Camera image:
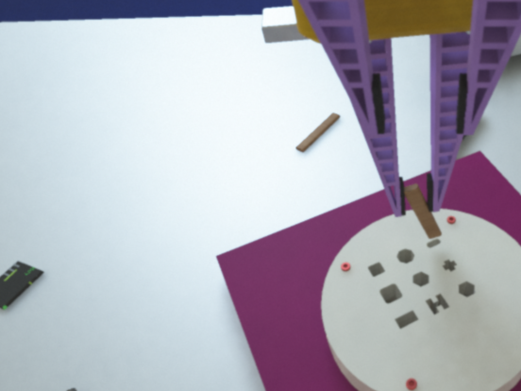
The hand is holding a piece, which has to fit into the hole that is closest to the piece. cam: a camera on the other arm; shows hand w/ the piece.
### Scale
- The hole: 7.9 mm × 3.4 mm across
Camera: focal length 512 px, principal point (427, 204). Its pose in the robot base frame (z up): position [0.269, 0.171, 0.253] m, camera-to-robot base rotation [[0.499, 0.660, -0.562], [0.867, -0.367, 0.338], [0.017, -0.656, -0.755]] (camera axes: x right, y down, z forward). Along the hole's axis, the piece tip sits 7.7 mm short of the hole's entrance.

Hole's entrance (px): (433, 243)
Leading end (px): (435, 235)
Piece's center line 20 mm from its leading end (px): (424, 216)
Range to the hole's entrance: 27.3 cm
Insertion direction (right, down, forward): [-0.02, 0.66, 0.75]
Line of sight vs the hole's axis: 36.7 degrees
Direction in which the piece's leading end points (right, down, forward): [0.26, 0.52, 0.82]
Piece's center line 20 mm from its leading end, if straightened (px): (436, 210)
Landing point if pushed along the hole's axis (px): (434, 244)
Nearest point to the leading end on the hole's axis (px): (434, 234)
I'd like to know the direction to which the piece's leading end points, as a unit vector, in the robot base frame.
[0.01, 0.31, -0.95]
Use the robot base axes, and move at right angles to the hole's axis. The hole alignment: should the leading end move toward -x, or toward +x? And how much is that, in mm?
0.8 mm -x
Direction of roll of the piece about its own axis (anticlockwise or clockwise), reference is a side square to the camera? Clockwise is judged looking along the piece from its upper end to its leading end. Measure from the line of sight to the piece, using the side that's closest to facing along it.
Clockwise
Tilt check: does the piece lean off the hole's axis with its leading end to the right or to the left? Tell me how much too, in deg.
15.5 degrees right
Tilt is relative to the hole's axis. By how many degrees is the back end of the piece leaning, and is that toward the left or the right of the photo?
15.5°, toward the left.
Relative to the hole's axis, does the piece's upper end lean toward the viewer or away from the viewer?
Toward
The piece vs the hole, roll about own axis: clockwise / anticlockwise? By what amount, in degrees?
20.1 degrees clockwise
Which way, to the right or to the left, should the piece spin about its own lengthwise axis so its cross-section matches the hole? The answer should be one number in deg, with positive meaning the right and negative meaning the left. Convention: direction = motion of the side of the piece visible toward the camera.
20.1
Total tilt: 18.0 degrees
